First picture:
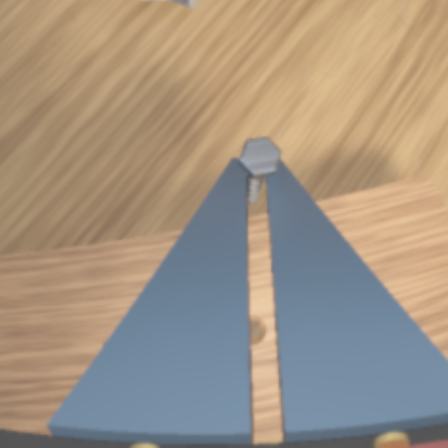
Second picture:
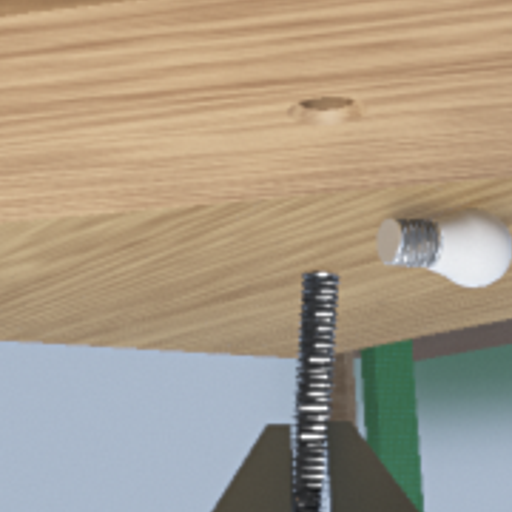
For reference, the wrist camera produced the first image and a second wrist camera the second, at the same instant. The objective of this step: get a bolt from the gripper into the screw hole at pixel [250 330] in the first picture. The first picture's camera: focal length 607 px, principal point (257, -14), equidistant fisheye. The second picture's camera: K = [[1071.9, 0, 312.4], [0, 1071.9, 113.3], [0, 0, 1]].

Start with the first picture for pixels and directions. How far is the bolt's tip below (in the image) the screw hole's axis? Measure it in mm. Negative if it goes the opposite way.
-40.7
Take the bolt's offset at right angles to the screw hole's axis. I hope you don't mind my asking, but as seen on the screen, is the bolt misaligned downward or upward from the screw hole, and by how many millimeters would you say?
Upward, 40.7 mm
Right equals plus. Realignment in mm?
0.8 mm
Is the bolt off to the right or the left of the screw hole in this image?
The left
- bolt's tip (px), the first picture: (247, 195)
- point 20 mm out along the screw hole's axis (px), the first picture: (248, 327)
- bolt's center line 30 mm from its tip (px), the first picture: (257, 165)
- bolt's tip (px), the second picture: (321, 274)
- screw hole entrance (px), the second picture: (327, 111)
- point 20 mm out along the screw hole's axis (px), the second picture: (335, 275)
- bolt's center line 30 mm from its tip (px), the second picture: (307, 481)
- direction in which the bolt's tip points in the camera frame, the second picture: [0.07, -0.94, 0.34]
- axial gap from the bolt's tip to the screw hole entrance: 11.6 mm
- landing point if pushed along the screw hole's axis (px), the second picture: (317, 201)
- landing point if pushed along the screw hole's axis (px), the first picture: (248, 204)
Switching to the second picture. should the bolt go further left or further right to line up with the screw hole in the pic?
further right
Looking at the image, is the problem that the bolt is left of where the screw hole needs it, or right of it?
It's left of it.
